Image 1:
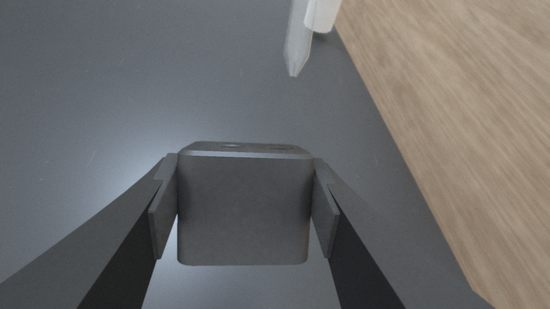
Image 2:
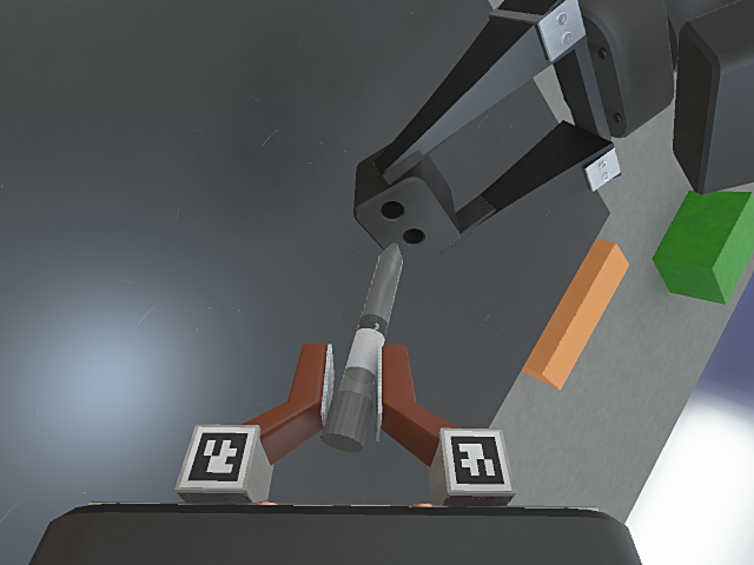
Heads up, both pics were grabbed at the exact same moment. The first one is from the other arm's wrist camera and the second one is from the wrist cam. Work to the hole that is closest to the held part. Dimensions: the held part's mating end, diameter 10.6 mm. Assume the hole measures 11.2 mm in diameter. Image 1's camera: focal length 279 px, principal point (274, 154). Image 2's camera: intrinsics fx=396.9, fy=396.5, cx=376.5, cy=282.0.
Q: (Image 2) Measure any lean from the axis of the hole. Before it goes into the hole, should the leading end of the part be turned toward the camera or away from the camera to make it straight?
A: toward
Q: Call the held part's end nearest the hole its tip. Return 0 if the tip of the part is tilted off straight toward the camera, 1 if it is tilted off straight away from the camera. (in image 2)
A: 1
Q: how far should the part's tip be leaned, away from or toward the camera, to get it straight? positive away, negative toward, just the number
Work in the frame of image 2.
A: -1.5°
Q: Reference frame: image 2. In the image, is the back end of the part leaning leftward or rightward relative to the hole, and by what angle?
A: Leftward, 11.8°
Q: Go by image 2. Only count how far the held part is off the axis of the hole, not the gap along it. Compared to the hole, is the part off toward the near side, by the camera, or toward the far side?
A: Toward the near side, 4.3 mm.
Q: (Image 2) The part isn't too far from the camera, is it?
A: No, it isn't.
